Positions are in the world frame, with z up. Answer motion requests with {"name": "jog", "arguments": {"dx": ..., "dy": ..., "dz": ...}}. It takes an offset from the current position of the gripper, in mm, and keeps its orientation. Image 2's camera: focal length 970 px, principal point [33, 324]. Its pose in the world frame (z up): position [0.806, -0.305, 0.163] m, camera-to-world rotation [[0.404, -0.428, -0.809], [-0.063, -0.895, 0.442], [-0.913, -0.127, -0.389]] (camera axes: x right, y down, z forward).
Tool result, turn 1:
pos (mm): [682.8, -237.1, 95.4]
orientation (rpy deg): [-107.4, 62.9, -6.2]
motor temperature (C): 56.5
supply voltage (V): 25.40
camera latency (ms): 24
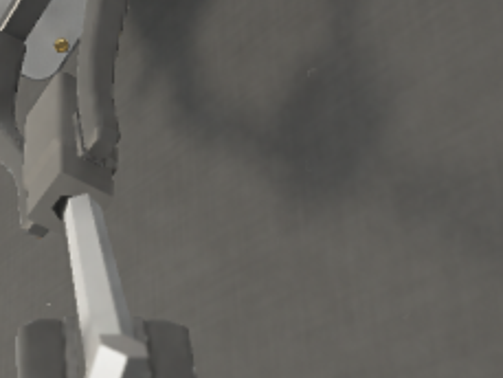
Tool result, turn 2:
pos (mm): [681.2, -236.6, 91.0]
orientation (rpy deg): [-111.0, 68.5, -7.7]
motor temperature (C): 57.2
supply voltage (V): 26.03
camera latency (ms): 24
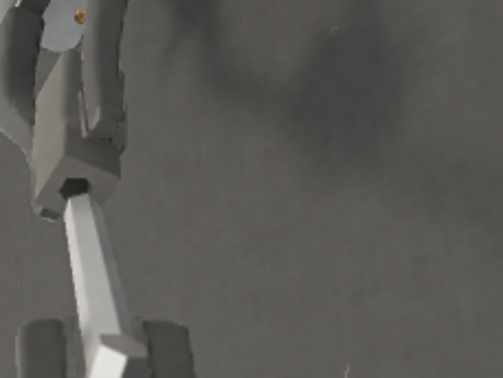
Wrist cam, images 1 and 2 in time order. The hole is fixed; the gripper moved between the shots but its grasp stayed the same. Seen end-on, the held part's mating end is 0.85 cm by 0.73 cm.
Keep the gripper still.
{"name": "jog", "arguments": {"dx": 0.0, "dy": 0.0, "dz": 0.0}}

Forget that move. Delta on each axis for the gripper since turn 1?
[-1.6, 0.5, -4.4]
